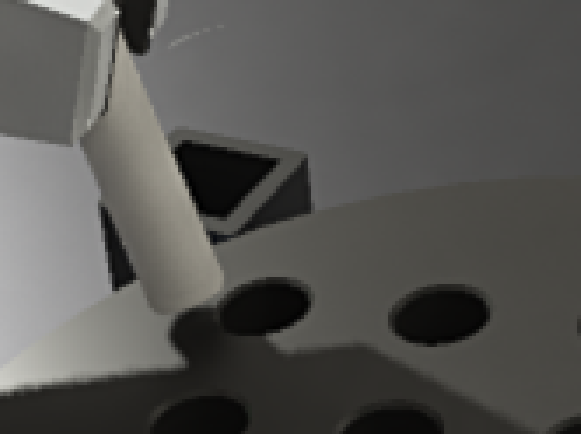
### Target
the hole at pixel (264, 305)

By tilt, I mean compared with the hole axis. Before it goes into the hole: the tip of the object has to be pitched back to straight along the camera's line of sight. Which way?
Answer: Away from the lens

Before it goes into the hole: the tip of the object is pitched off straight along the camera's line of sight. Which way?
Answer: Toward the lens

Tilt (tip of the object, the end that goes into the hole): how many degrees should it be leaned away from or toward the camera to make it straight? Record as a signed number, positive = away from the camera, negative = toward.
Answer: 17°

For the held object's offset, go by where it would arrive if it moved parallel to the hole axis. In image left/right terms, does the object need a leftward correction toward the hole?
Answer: No

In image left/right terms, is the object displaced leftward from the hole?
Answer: Yes

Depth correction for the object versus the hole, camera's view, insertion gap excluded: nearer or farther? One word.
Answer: nearer

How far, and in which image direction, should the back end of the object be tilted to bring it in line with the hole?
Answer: 9° to the right

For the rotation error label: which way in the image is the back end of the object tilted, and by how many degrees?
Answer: Left, 9°
